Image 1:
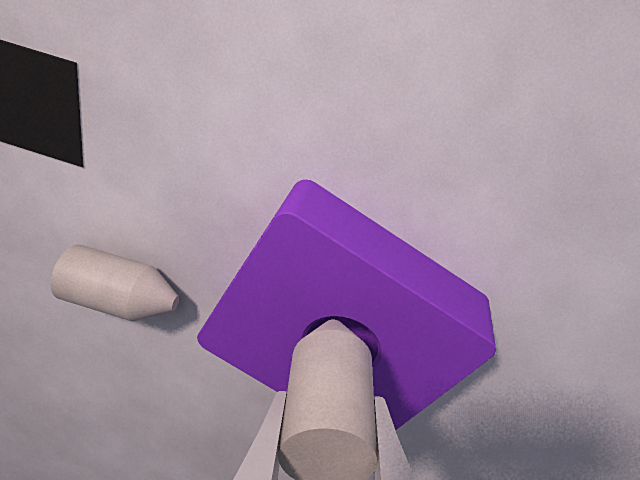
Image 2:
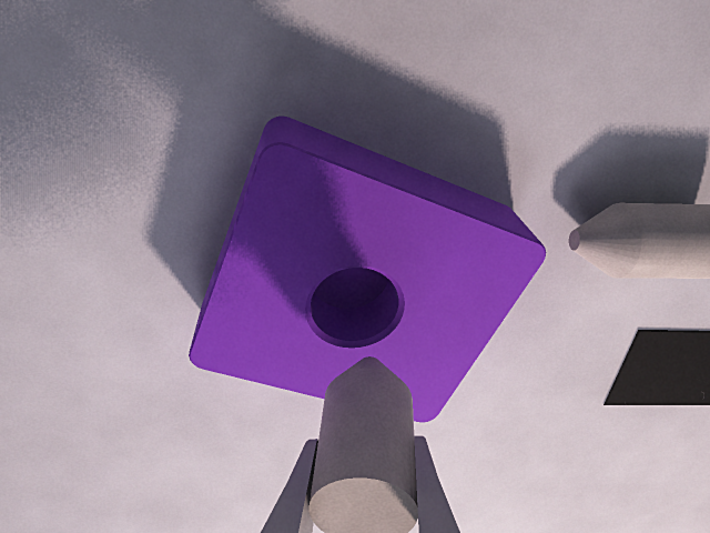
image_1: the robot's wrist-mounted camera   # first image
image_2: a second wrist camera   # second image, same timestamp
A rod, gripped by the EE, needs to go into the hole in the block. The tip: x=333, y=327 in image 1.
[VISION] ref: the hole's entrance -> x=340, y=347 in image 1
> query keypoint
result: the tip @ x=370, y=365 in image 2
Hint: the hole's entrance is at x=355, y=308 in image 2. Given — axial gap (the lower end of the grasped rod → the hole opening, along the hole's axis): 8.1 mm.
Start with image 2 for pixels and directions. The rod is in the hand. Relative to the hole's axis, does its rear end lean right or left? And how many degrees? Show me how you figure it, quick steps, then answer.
Tip at x=370, y=365
50 mm back along its center line: x=363, y=501
If it were straight, that would be at x=395, y=498
The difference has a component of 31.3 px left
At about 3.98 px/mm, that's 31.3 / 3.98 = 7.9 mm
Its rear end leans asin(7.9 / 50) = 9° that way, so its tip points right
Answer: Left, 9 deg
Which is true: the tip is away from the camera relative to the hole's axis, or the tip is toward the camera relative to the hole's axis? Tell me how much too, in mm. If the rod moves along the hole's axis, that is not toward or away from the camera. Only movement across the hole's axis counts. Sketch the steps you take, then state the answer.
Image 2: tip at x=370, y=365, hole at x=355, y=308
Image 1: tip at x=333, y=327, hole at x=340, y=347
Let g be the gap along the axis, d the offset away from image 2's camera, and s the offset to the right in image 2
s ≈ 1.4 mm
In image 2 it looks 19.3 mm out along the axis: 0.58 g + 0.81 d - 0.01 s = 19.3
In image 1 it looks -6.6 mm out along the axis: 0.71 g - 0.7 d + 0.12 s = -6.6
Solving: g = 8.2 mm, d = 18.0 mm
Answer: Away, 18.0 mm
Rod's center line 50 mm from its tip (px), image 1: x=327, y=449
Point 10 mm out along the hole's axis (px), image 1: x=336, y=366
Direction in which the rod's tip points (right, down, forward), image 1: [0.06, -0.52, 0.85]
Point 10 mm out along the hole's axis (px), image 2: x=358, y=327
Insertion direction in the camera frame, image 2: [-0.10, -0.50, 0.86]
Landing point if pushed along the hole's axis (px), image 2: x=367, y=349
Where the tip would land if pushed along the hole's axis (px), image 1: x=337, y=313
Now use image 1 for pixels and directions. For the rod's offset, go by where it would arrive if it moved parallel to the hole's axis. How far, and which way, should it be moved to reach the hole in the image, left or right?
4.8 mm right
